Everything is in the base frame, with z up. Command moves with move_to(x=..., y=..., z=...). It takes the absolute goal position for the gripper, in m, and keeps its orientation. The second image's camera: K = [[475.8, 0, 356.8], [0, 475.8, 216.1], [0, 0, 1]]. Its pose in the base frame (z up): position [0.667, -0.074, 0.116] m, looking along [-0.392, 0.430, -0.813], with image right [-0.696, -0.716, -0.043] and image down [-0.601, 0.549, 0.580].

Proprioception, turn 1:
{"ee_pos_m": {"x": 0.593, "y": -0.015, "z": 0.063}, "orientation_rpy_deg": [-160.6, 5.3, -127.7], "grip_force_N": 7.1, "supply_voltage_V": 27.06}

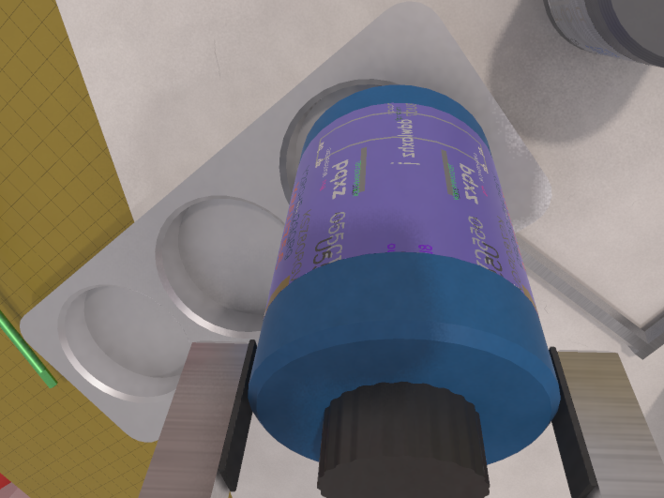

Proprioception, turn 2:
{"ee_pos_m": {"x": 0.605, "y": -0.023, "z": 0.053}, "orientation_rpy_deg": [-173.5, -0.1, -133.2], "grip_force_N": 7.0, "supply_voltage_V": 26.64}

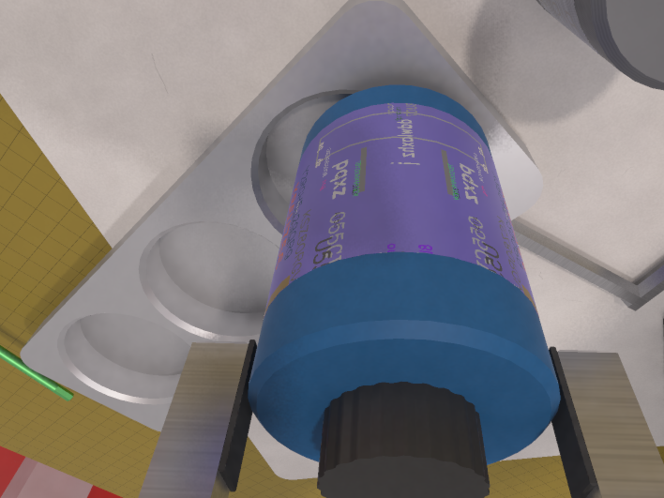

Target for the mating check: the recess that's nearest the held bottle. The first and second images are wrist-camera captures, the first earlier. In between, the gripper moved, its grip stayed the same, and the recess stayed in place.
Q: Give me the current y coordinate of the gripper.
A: -0.023 m
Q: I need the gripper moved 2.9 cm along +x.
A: move_to(x=0.634, y=-0.023, z=0.053)
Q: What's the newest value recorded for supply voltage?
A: 26.64 V
